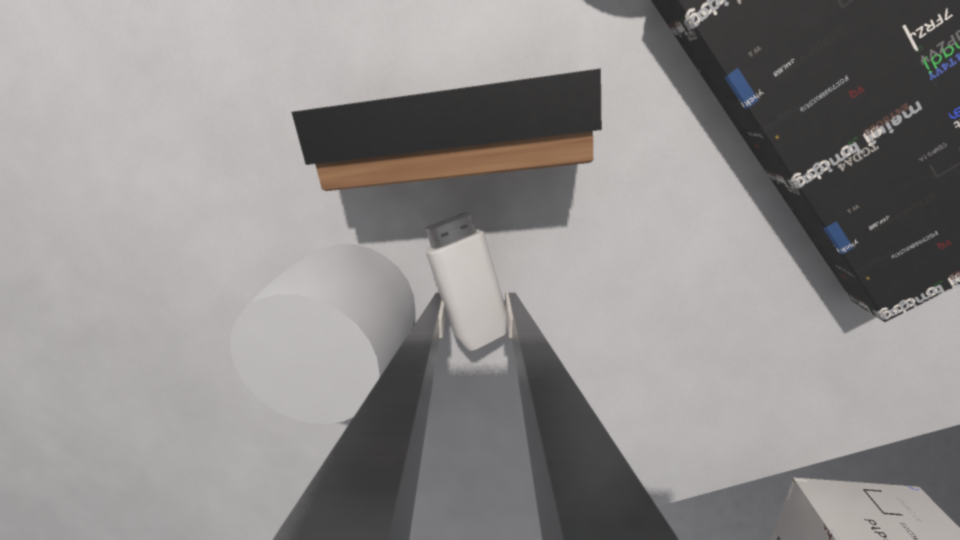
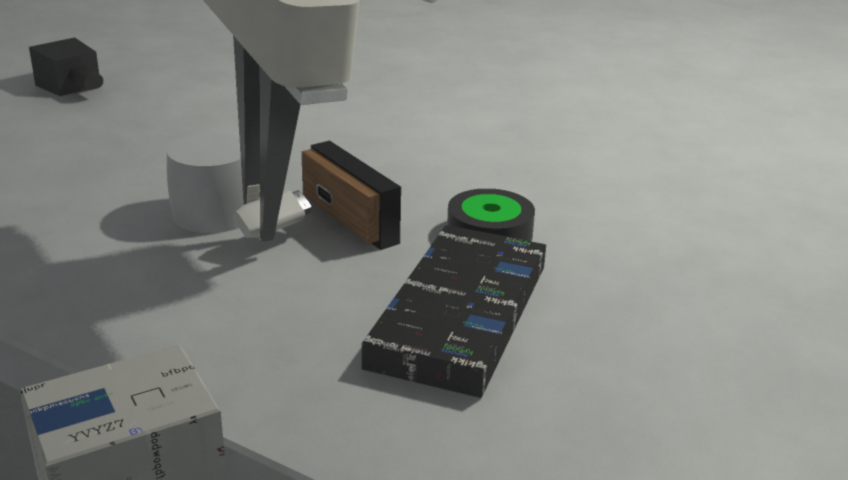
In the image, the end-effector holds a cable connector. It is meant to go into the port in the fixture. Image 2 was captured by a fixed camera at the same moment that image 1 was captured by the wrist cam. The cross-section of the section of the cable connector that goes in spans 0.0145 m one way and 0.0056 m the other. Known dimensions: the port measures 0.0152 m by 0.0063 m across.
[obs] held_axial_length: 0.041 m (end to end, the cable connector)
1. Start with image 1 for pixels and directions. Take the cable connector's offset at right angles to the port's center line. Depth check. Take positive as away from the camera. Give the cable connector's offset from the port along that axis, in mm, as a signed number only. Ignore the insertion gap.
-1.8

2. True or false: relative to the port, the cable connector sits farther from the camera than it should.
False

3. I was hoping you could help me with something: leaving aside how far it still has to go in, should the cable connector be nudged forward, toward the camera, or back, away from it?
back

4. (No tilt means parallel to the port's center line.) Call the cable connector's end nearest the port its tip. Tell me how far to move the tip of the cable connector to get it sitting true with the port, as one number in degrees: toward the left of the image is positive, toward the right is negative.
-8.6°

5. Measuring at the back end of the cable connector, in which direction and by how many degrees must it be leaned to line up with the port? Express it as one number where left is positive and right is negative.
+8.6°

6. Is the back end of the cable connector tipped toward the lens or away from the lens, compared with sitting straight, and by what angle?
Toward the lens, 2.9°

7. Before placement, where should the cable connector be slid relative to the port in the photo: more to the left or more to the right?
It should be slid more to the left.
